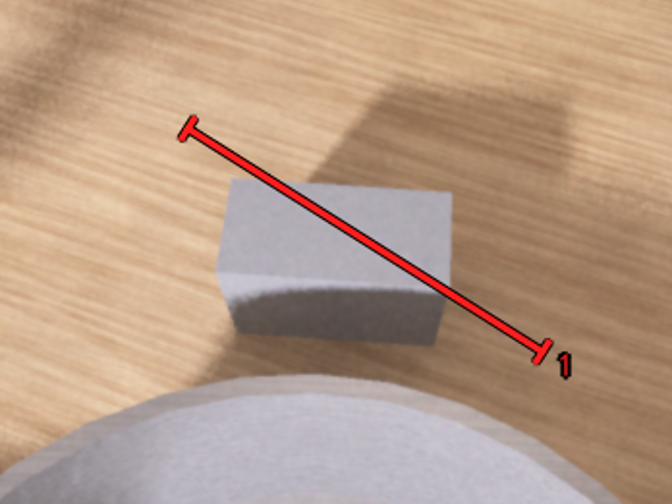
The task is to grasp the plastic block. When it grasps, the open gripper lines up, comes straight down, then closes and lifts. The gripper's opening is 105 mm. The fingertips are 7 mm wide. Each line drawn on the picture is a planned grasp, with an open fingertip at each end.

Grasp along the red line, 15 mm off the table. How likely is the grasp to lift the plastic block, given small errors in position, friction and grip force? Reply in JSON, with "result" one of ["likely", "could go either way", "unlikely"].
{"result": "unlikely"}
